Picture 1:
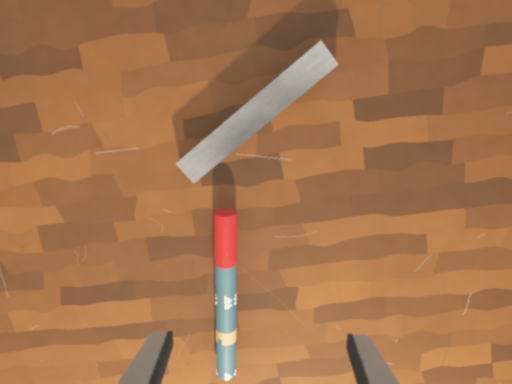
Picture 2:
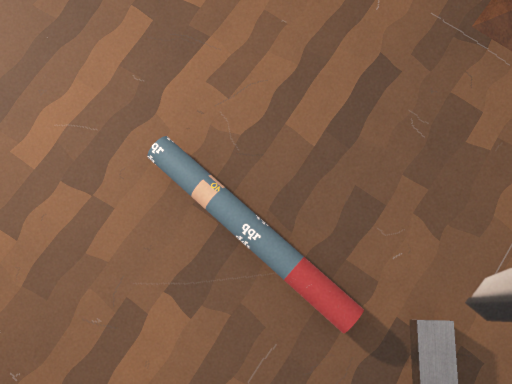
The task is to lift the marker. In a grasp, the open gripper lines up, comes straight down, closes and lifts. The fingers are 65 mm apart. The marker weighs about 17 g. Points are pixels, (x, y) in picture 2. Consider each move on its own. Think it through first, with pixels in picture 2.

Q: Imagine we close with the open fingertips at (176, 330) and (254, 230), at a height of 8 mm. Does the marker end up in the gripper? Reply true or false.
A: Way in: a finger hits the marker at (250, 223).
Answer: false

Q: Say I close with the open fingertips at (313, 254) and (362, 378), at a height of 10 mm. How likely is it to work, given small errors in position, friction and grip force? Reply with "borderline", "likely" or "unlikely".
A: Way in: clear.
The fingers overlap it by 6 mm from their tips.
They meet a corner or a slope.
That's too steep for friction to hold.
Answer: unlikely
